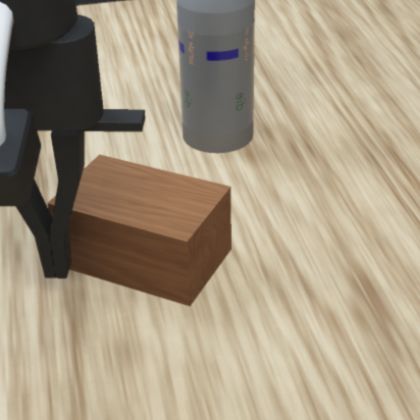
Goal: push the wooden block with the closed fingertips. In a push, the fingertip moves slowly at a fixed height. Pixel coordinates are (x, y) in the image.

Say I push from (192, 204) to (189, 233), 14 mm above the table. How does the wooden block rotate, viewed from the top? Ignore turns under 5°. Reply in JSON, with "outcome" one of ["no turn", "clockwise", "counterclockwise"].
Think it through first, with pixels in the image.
In the image, it goes mostly down.
The center of mass is at (142, 226). Projected to the push's height, it's at (143, 239).
The push's line passes right of the center of mass.
Pushing down, right of the center of mass, turns it clockwise.
Answer: {"outcome": "clockwise"}
